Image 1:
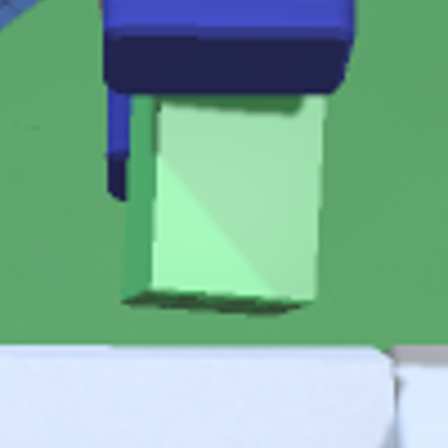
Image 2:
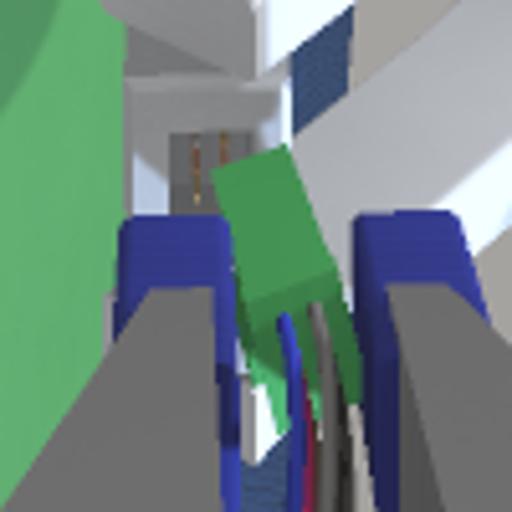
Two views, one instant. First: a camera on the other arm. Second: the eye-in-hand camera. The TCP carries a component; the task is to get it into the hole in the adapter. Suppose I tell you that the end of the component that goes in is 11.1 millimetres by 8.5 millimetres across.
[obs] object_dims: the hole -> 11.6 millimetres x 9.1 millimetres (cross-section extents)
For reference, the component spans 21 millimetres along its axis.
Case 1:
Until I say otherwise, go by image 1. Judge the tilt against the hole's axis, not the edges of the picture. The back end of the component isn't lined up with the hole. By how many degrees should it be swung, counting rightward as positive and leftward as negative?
-2.8°
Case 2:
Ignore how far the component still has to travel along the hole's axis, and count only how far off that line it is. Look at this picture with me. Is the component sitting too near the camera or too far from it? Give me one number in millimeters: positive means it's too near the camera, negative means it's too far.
+5.2 mm
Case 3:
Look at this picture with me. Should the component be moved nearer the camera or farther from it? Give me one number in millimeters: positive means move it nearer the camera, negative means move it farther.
-5.2 mm
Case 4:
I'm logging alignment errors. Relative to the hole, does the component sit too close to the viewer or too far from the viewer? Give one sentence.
It sits too close to the viewer.
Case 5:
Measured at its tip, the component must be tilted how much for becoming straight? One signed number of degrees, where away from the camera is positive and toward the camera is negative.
-8.3°
